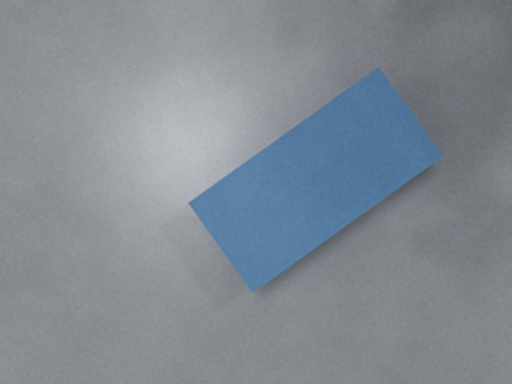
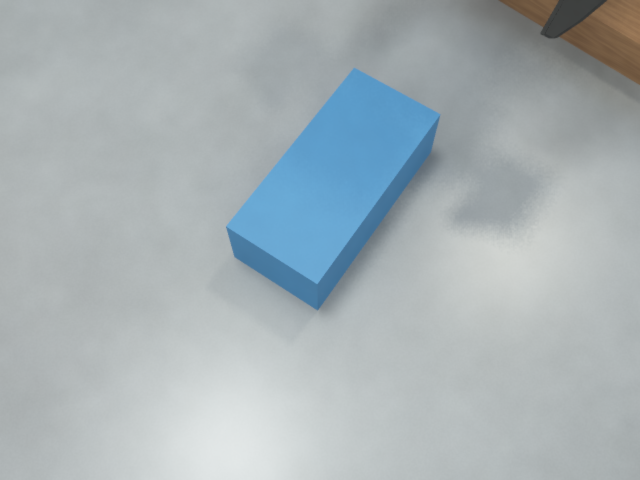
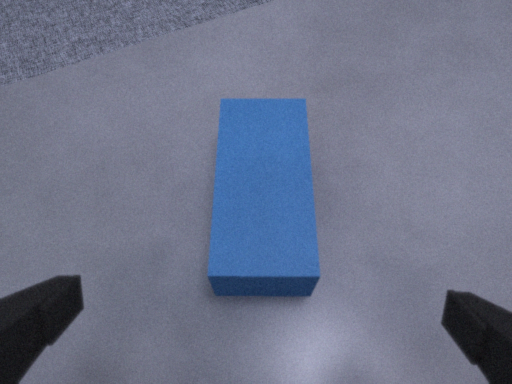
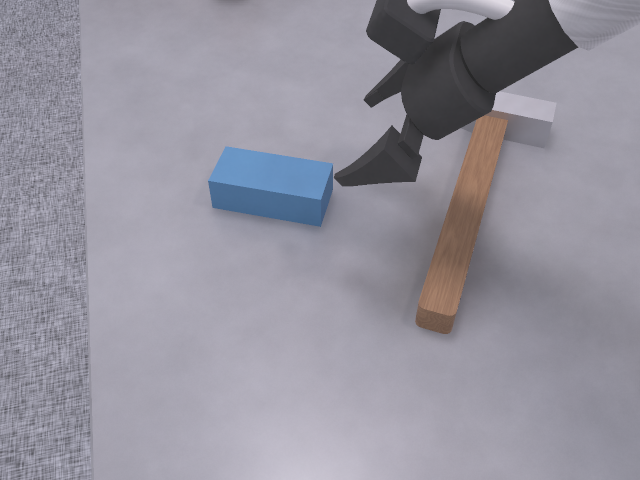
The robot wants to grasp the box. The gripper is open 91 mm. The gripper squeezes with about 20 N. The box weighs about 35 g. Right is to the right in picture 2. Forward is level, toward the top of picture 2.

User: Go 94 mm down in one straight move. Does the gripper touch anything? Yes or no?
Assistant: Yes
